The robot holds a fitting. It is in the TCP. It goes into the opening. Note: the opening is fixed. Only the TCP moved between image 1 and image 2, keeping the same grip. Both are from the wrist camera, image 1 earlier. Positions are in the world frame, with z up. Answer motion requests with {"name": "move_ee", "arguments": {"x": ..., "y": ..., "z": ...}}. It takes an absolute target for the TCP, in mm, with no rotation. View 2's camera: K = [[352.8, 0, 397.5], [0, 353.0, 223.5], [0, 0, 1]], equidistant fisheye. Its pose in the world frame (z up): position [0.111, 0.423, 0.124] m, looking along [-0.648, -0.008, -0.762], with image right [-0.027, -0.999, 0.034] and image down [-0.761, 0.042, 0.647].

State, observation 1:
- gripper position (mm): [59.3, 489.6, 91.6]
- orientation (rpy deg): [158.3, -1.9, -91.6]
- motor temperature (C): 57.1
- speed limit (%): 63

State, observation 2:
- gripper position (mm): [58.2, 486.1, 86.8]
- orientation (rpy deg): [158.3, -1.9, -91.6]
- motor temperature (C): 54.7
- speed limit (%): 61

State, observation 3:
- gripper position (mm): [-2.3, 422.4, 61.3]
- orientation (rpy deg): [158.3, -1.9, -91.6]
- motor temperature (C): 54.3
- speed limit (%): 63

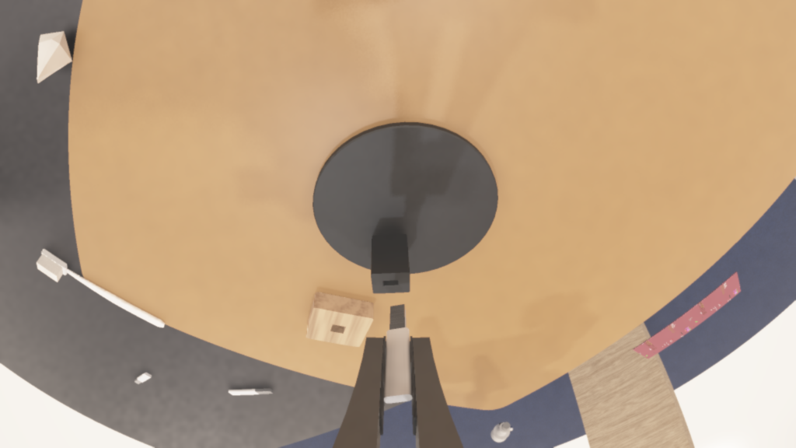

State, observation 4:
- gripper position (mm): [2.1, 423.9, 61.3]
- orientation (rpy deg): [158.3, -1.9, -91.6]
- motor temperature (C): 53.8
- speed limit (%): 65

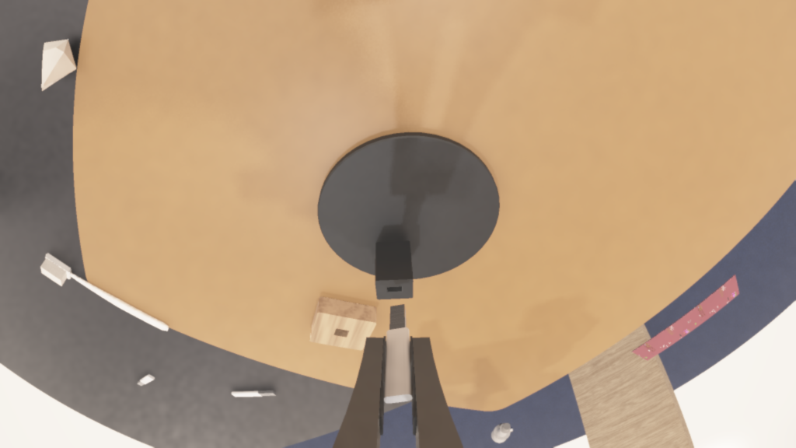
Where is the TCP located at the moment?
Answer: [2.1, 423.9, 61.3]

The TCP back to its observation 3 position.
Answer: {"name": "move_ee", "arguments": {"x": -2.3, "y": 422.4, "z": 61.3}}

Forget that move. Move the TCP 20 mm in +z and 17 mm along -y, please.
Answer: {"name": "move_ee", "arguments": {"x": 2.1, "y": 406.9, "z": 81.3}}

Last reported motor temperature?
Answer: 53.8 C
